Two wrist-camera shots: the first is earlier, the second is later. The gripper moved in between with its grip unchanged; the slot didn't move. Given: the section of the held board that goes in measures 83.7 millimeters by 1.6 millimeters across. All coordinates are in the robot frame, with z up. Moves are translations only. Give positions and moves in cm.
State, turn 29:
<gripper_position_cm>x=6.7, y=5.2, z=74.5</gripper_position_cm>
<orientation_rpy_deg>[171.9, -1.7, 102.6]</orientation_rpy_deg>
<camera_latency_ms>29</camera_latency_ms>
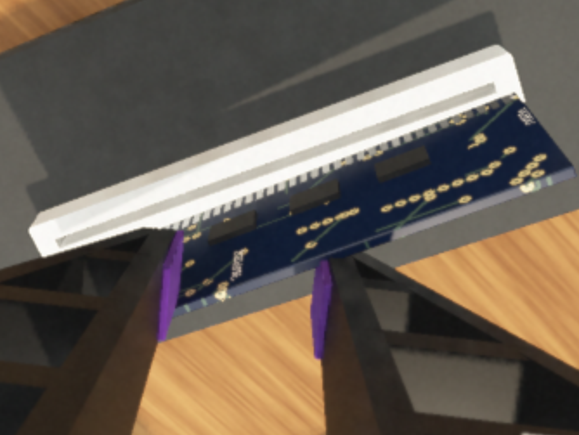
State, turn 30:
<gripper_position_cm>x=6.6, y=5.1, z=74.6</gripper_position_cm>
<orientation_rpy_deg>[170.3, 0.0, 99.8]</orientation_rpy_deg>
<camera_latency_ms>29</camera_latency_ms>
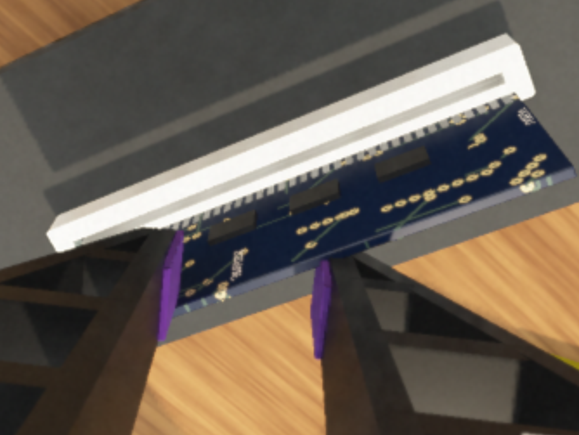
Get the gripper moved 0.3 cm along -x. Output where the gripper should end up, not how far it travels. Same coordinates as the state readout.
x=6.3, y=5.1, z=74.6
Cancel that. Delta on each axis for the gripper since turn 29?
x=-0.1, y=-0.1, z=0.1
